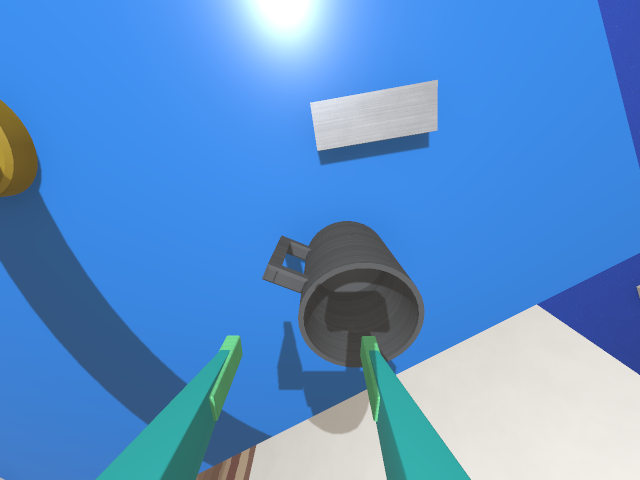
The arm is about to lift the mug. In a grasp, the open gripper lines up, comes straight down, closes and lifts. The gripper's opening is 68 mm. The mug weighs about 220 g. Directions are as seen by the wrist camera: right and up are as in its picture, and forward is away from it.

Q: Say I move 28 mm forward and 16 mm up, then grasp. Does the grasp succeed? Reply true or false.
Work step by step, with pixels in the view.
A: Open fingertips: [255, 304] and [354, 304]
Their height above the table: 76 mm
Way in: clear.
The fingers overlap it by 15 mm from their tips.
Width at the pads: 4 mm
Once gripped, the pads press on it head-on.
Weight: about 220 g
Center of mass: [344, 276], 32 mm horizontally from the middle of where it's gripped
The pads can hold that.
Answer: true

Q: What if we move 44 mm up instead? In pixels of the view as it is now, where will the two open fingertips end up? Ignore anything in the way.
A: [241, 269] and [360, 269]

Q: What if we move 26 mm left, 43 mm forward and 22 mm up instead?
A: [226, 290] and [316, 290]

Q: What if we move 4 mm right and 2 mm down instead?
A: [248, 348] and [367, 349]

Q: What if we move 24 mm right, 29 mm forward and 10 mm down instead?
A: [290, 341] and [388, 341]

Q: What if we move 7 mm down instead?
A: [241, 358] and [360, 358]

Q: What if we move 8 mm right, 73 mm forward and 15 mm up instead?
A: [278, 291] and [355, 291]

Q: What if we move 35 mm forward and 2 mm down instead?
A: [257, 327] and [352, 327]
